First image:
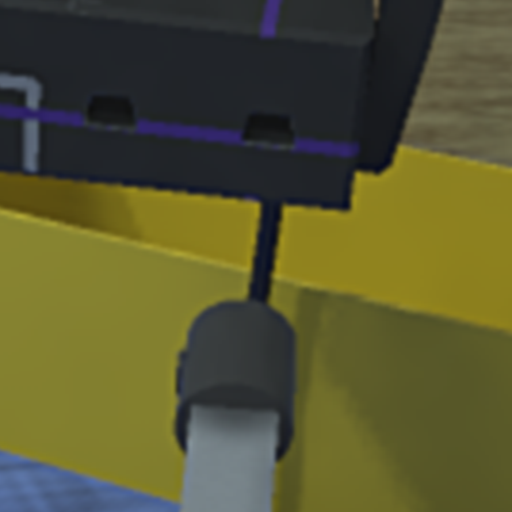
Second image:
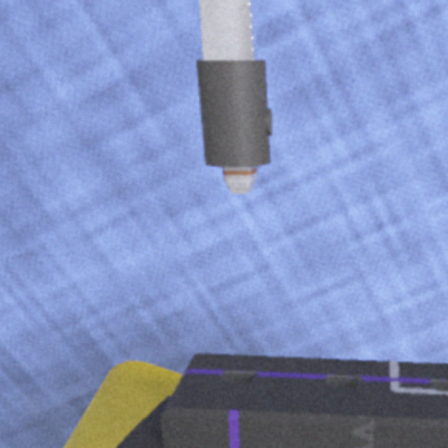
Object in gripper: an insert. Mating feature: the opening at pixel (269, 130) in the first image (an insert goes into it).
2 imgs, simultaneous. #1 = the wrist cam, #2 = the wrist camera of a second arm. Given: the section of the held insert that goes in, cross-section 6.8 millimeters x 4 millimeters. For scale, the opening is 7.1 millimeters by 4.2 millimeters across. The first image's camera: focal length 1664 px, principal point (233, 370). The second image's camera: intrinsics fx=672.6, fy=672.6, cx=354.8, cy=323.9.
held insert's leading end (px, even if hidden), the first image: (244, 318)
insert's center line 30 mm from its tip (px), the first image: (230, 459)
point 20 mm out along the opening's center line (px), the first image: (259, 185)
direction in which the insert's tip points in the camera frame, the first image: [0.05, -0.51, 0.86]
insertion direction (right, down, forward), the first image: [0.08, -0.47, 0.88]
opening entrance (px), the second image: (238, 376)
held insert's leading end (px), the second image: (240, 192)
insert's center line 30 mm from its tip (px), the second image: (228, 26)
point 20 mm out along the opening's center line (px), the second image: (234, 286)
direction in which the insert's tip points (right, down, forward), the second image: [0.00, 0.92, 0.38]
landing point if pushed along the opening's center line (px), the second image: (246, 353)
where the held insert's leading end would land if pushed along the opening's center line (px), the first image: (263, 202)
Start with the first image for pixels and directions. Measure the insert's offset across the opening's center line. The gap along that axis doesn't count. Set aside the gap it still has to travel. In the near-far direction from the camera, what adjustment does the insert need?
Move it nearer the camera.
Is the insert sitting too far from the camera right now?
Yes
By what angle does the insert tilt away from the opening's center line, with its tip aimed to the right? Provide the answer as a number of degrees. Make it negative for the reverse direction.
-2
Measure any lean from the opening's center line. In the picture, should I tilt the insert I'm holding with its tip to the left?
No
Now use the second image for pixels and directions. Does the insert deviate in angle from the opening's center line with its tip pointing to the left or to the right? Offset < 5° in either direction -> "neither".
neither
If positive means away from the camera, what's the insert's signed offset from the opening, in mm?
+10.4 mm
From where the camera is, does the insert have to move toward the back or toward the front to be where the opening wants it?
front
